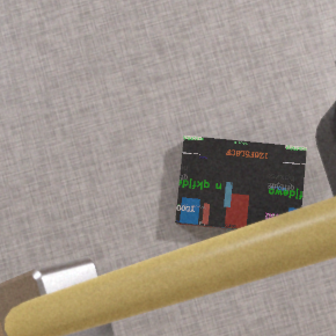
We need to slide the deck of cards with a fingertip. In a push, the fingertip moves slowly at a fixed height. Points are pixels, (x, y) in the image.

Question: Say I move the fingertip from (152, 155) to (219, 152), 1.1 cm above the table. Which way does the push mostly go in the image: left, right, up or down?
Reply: right

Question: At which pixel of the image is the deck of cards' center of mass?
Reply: (240, 186)

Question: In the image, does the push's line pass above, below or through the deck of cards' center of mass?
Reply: Above it

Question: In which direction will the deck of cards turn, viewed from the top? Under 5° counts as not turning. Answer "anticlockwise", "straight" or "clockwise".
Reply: clockwise
